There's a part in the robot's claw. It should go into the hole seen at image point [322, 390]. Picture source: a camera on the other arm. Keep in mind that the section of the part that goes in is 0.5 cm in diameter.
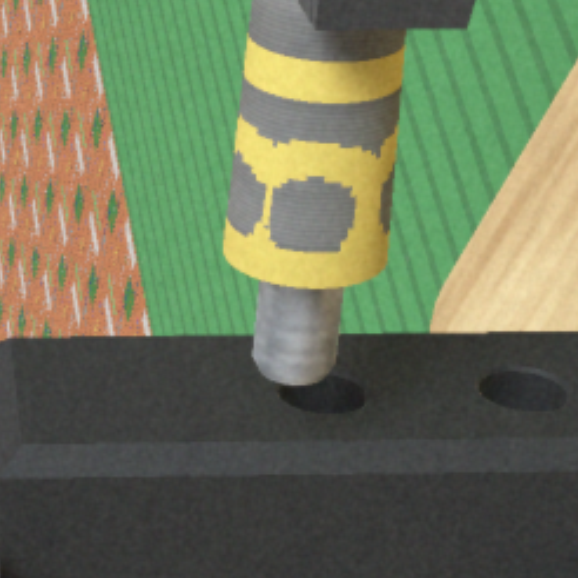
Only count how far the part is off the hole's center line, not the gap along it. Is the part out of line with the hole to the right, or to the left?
left
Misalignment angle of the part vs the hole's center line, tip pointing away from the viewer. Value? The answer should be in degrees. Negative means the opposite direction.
0
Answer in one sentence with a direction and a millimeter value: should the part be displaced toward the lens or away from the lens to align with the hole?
It should be displaced 8.4 mm away from the lens.
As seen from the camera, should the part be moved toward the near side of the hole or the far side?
far
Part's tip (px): (293, 368)
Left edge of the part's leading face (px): (258, 365)
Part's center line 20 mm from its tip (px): (324, 55)
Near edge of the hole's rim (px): (321, 411)
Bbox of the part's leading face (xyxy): [258, 352, 327, 385]
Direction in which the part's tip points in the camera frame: [0.00, 0.86, 0.51]
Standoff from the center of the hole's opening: 5.9 mm
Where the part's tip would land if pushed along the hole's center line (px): (284, 450)
